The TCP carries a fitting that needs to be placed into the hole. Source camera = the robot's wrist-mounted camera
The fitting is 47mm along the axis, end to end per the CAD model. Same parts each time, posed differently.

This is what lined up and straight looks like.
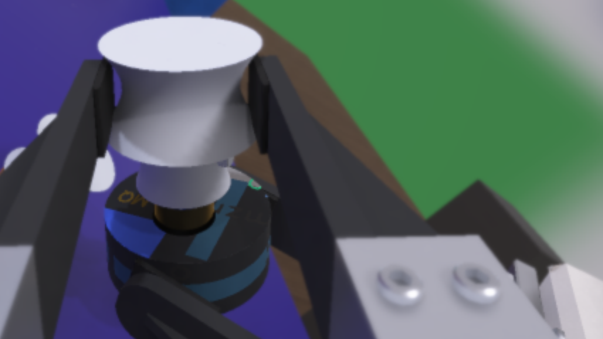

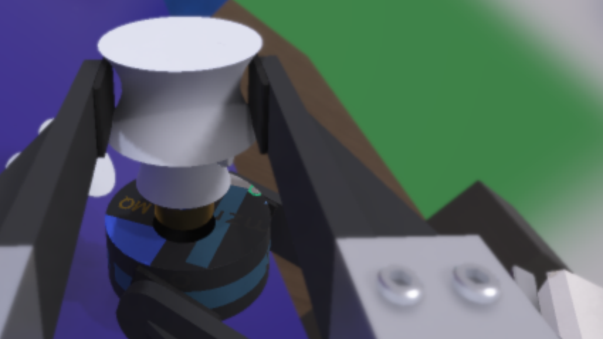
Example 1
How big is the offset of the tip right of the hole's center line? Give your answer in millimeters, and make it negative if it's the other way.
0.0

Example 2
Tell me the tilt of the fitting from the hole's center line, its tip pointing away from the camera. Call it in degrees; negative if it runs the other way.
0

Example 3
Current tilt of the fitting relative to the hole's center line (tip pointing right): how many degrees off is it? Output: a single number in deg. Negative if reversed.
0

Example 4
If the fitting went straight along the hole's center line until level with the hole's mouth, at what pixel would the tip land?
x=184, y=222

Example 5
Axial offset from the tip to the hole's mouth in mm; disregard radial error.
3.2 mm

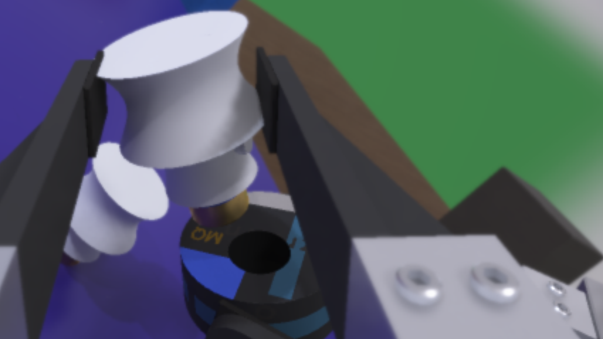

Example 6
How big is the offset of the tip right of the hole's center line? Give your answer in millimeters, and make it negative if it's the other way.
-9.4

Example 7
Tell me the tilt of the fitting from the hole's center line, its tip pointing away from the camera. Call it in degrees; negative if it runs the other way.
-1

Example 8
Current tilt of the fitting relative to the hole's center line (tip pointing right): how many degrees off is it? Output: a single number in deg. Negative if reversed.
12

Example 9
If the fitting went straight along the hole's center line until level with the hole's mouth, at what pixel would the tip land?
x=223, y=254

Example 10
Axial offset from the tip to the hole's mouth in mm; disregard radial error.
14.1 mm

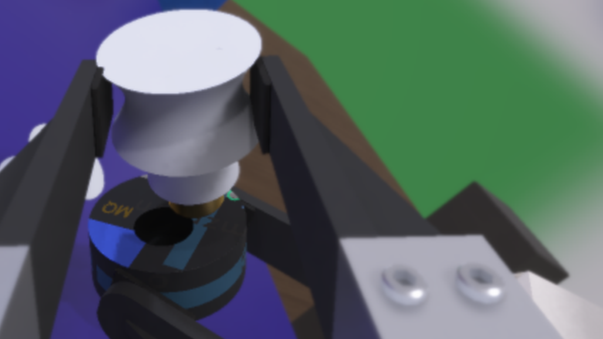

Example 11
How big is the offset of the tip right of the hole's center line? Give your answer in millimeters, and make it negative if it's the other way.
9.0

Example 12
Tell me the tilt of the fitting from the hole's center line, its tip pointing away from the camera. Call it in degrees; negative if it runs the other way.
10

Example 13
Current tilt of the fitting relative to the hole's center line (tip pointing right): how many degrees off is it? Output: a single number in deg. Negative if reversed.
5

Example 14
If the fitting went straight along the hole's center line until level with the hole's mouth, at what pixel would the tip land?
x=196, y=224

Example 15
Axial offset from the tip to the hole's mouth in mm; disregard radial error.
8.6 mm

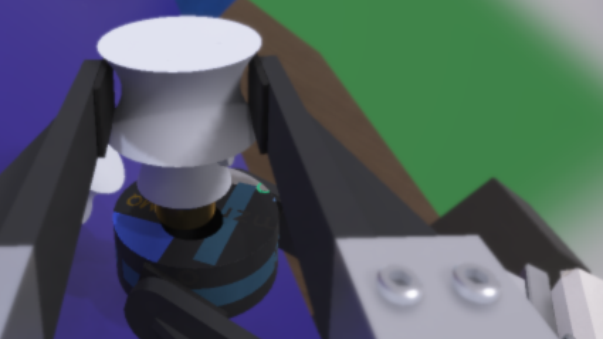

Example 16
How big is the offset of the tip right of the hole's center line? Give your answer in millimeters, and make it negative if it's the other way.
-1.7

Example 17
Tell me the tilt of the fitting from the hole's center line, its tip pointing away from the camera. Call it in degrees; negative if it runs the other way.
0

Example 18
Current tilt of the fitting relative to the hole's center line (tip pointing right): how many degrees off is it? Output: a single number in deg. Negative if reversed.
0

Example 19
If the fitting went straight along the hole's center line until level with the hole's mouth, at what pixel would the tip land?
x=185, y=219

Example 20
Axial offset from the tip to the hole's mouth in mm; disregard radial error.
2.4 mm

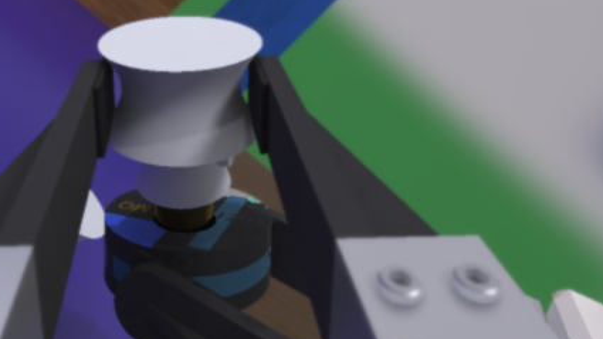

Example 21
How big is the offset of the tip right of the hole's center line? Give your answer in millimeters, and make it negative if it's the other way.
-0.3

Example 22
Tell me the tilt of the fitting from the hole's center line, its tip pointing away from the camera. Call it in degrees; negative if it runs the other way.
13

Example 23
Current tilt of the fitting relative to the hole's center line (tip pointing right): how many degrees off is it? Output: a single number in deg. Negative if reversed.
2

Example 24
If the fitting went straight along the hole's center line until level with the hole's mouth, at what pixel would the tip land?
x=183, y=218

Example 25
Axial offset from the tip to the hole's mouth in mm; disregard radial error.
1.8 mm
